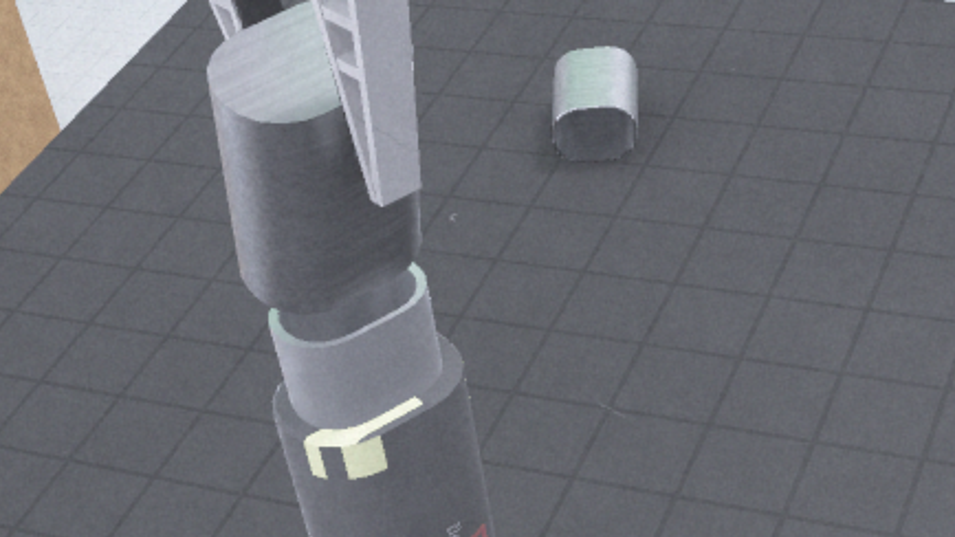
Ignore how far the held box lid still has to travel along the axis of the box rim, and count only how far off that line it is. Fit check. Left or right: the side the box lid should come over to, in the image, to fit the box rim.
Right

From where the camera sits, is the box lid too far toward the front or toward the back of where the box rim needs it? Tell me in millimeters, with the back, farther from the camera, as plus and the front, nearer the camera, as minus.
+2.7 mm

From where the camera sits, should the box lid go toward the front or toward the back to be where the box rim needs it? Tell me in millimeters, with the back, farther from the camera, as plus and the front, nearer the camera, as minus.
-2.7 mm

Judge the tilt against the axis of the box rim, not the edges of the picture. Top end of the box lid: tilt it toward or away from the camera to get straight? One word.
away

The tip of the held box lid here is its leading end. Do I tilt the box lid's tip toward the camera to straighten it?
Yes.

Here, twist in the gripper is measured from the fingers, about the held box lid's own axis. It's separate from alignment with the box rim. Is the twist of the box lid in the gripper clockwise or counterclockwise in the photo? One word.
counterclockwise

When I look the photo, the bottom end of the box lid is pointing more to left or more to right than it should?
left

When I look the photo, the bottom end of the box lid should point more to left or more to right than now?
right
